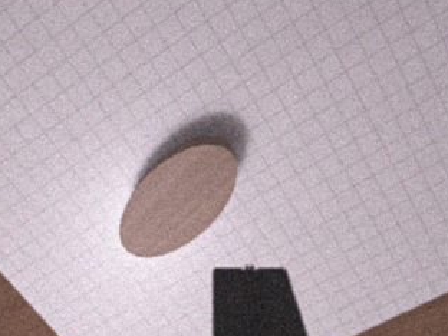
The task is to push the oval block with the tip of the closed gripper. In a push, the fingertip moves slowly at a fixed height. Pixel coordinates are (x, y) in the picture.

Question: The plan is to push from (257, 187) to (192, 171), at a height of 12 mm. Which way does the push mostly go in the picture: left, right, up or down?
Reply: left

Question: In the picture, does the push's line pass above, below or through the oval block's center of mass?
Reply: Above it

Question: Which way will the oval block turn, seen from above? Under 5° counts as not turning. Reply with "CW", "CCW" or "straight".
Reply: CCW
